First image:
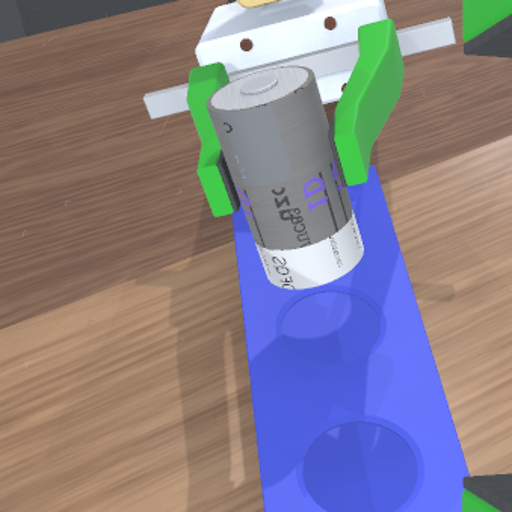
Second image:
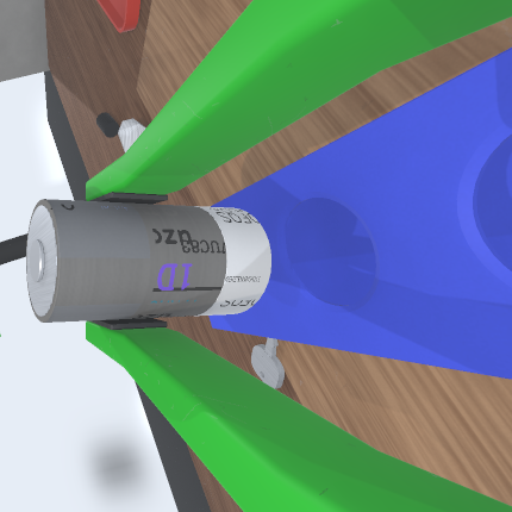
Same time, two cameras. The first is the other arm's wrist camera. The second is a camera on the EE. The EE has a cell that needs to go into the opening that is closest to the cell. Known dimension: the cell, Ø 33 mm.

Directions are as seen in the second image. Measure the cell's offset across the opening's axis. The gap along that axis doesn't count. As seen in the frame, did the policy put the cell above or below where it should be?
Above
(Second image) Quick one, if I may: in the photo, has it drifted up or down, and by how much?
Up, 5 mm
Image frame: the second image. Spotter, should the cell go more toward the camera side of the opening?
No
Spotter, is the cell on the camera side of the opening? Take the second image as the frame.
Yes
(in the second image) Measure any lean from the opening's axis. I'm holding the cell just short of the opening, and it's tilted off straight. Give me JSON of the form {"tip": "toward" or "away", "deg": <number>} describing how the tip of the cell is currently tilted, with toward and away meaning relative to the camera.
{"tip": "away", "deg": 16}
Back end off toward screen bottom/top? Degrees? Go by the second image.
Toward screen top, 11°
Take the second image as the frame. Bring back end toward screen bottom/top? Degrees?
Toward screen bottom, 11°
